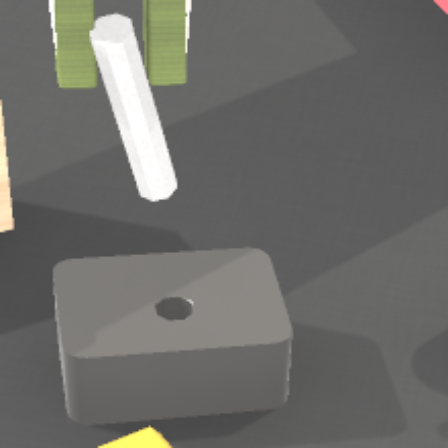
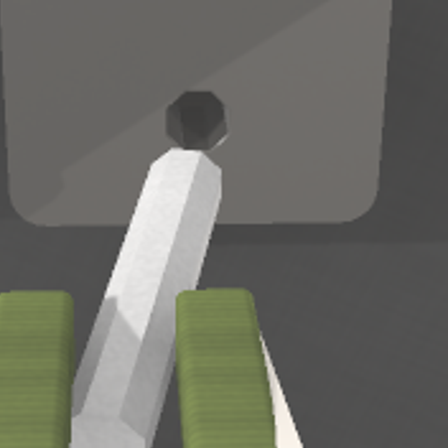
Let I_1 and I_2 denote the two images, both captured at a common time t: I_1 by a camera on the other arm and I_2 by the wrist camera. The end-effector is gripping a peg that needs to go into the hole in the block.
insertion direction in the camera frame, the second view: [-0.02, -0.44, 0.90]
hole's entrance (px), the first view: x=174, y=307
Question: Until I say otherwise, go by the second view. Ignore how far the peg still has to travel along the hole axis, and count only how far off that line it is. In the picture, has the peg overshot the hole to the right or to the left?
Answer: It has overshot to the left.
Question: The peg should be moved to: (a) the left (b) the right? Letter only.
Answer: b
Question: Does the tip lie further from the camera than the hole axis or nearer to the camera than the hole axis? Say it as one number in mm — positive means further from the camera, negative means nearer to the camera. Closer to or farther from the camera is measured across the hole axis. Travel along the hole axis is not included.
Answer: -4
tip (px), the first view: x=157, y=185
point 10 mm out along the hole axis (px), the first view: x=174, y=268
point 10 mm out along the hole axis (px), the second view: x=202, y=151
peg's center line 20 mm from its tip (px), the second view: x=148, y=299
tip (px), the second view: x=186, y=179
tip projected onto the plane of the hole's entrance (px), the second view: x=176, y=93
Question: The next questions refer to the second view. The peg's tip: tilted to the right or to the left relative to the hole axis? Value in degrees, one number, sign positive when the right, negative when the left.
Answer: 15
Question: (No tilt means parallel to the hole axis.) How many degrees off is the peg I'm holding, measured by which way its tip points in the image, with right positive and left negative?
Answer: 15°
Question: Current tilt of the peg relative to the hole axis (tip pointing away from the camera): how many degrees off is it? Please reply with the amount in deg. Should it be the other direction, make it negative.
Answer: -11
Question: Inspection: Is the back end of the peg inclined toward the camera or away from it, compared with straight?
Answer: The back end is inclined 11° away from the camera.
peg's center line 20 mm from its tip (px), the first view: x=135, y=111
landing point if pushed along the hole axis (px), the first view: x=159, y=297
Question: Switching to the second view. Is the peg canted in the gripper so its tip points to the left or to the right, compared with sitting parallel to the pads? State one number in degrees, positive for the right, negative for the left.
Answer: 13
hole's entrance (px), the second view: x=197, y=122
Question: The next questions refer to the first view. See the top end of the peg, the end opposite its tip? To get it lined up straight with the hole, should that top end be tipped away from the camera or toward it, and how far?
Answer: Away from the camera, 14 degrees.
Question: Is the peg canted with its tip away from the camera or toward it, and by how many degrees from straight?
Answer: Tip away from the camera, 14°
